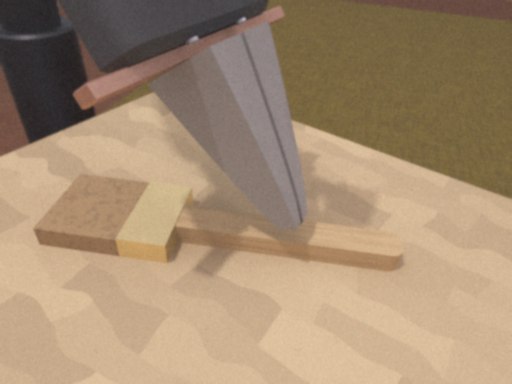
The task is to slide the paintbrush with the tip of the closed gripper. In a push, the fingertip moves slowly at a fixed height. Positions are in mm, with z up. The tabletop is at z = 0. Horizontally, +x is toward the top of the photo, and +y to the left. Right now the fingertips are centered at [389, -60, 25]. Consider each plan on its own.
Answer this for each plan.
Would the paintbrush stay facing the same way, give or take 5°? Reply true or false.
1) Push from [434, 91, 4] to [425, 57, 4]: true
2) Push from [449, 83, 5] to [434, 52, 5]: true
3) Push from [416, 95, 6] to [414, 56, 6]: true
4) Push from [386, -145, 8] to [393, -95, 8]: true
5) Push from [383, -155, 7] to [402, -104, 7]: true
